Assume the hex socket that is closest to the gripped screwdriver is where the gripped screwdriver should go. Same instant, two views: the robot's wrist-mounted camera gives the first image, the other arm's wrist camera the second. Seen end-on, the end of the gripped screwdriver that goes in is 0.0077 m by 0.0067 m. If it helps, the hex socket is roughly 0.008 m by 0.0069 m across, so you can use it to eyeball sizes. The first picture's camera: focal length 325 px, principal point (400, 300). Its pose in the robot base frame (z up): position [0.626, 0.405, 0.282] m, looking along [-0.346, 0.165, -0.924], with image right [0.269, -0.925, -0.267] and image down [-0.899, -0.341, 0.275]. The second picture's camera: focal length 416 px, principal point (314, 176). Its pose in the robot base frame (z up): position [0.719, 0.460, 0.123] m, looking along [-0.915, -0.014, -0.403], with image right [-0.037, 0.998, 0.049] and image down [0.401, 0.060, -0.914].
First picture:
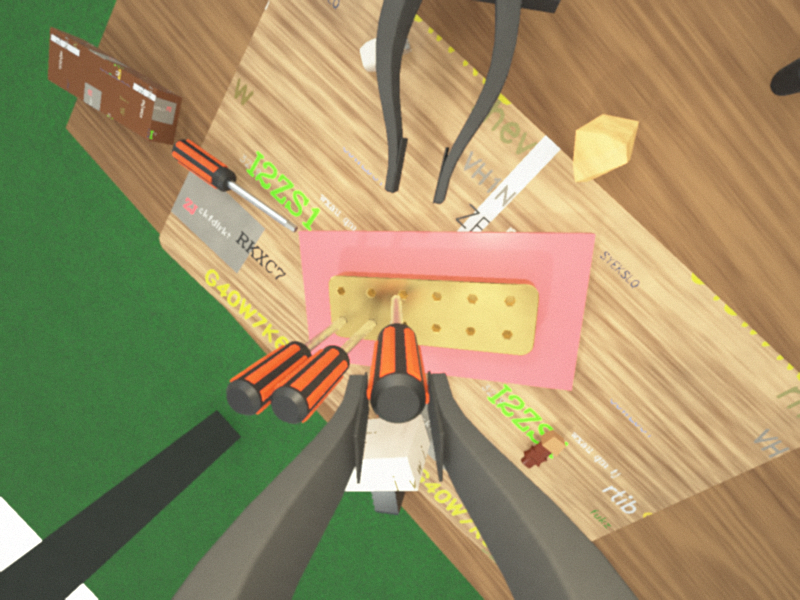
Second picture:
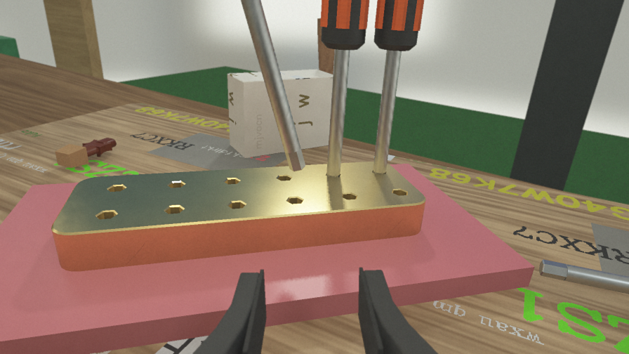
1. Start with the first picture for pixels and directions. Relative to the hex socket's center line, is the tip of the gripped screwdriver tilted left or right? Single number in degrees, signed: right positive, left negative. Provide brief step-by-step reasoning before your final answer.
Tip at (396, 299)
50 mm back along its center line: (396, 321)
If it were straight, that would be at (374, 320)
The difference has a component of 21.2 px right
At about 1.5 px/mm, that's 21.2 / 1.5 = 14.1 mm
Its rear end leans asin(14.1 / 50) = 16° that way, so its tip points left
Final answer: -16
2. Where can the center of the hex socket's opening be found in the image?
(402, 295)
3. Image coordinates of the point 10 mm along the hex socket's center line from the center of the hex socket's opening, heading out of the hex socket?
(399, 298)
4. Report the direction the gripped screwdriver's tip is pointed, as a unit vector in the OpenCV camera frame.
[-0.02, -0.29, 0.96]
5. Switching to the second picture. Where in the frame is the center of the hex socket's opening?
(295, 200)
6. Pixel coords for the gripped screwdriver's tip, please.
(297, 168)
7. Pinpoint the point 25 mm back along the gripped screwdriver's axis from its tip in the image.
(284, 119)
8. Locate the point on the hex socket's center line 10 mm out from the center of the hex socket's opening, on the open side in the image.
(295, 181)
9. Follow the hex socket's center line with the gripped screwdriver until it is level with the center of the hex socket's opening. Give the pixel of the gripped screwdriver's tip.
(296, 201)
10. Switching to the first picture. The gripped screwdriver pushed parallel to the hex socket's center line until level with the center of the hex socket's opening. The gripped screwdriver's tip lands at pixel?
(402, 293)
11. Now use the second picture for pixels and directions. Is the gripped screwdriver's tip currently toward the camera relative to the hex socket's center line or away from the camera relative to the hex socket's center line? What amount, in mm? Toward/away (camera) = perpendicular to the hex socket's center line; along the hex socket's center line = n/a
1.1 mm toward
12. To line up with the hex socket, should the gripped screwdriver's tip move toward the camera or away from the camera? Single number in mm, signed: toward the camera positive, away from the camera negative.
-1.1
